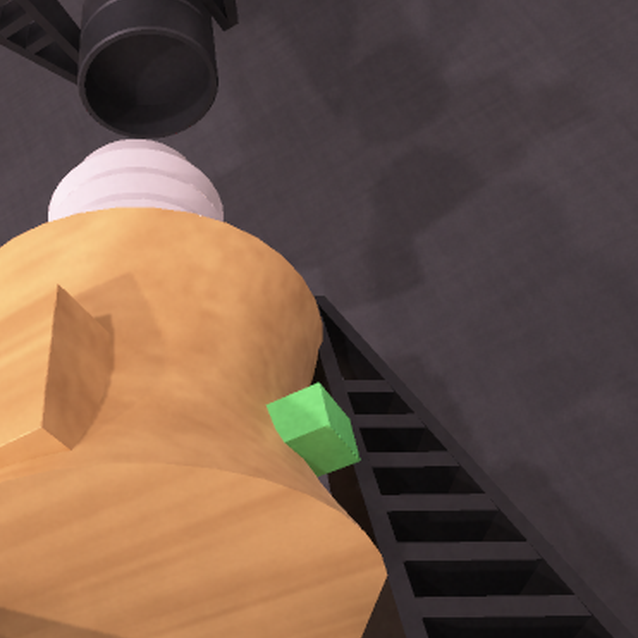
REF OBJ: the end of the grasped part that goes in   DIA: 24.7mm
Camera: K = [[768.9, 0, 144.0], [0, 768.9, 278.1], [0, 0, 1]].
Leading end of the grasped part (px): (135, 193)
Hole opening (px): (147, 87)
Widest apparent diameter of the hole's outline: 126 px
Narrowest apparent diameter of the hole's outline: 101 px
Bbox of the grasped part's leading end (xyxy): [73, 138, 197, 241]
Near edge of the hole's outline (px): (147, 33)
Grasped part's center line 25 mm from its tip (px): (136, 281)
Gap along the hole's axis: 23 mm
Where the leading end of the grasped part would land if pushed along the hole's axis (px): (135, 110)

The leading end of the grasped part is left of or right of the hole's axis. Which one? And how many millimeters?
3 mm left

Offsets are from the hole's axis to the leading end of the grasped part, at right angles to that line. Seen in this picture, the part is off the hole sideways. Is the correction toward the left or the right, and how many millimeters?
Toward the right, 3 mm

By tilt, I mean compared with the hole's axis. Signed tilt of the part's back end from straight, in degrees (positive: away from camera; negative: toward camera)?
-12°

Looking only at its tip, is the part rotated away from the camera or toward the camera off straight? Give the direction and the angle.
Away from the camera, 12°

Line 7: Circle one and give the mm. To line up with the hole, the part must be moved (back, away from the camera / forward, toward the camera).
Forward, toward the camera, 6 mm

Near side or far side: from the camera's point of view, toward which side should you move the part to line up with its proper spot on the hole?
Near side
